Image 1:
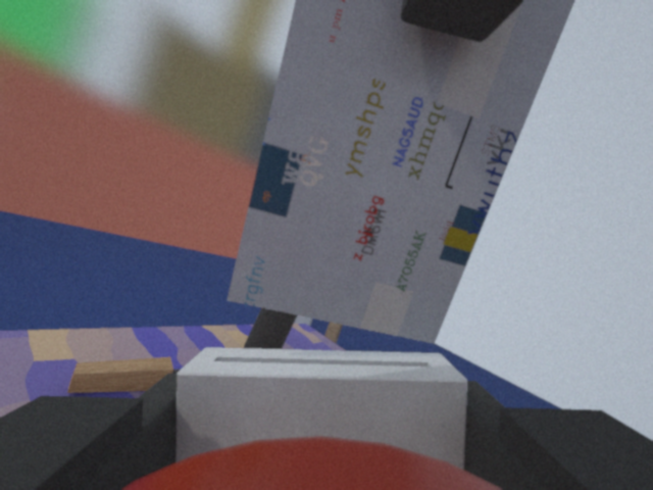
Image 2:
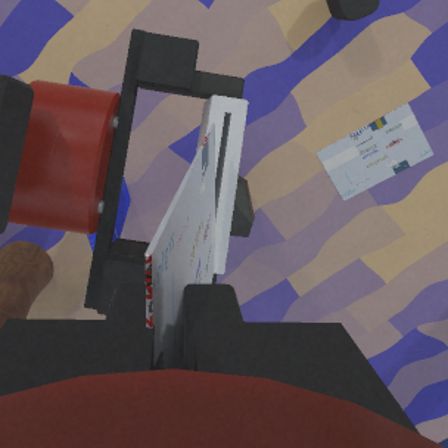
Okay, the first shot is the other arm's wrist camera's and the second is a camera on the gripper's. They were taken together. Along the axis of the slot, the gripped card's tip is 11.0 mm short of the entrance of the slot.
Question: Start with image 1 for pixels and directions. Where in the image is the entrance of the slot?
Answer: (322,361)

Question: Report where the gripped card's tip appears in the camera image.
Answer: (337,323)

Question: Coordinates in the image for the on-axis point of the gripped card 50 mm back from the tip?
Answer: (404,115)

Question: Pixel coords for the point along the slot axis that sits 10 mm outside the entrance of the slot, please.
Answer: (323,323)

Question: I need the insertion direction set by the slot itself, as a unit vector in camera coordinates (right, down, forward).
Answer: [-0.03, 1.00, 0.02]

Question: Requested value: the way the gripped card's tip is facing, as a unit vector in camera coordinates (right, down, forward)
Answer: [-0.28, 0.94, 0.19]

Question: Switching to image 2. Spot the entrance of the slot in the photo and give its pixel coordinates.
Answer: (218,182)

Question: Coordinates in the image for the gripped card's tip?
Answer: (213,195)

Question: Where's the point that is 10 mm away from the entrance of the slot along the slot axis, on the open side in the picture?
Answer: (221,186)

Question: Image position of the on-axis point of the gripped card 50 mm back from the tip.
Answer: (192,279)

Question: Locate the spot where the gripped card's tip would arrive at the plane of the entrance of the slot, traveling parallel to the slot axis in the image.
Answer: (210,190)

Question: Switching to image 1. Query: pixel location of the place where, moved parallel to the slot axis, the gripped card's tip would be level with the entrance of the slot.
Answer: (336,366)

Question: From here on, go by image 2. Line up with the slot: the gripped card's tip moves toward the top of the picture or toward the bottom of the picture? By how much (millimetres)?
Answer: up, 3.0 mm

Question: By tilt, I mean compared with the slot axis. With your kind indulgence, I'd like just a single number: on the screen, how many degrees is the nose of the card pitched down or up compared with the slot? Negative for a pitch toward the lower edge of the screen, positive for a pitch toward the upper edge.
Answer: +13°

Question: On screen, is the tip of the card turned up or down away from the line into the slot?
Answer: up

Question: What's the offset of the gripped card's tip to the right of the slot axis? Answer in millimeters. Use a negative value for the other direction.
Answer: -2.9

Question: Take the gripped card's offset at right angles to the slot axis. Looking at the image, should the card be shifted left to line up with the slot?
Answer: No

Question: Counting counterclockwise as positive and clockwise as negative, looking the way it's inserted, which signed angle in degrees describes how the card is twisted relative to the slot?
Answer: 8°

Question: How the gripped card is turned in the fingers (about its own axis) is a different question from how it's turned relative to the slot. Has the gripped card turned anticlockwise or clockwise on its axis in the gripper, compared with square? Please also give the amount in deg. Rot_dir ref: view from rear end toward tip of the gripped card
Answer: anticlockwise, 1 deg

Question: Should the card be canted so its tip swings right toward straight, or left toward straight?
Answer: Left

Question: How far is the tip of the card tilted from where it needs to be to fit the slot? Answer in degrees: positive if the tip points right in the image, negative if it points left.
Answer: +12°

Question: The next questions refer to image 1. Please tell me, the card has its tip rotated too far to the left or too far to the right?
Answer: Too far to the left.

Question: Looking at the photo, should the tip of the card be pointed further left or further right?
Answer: It should be pointed further right.
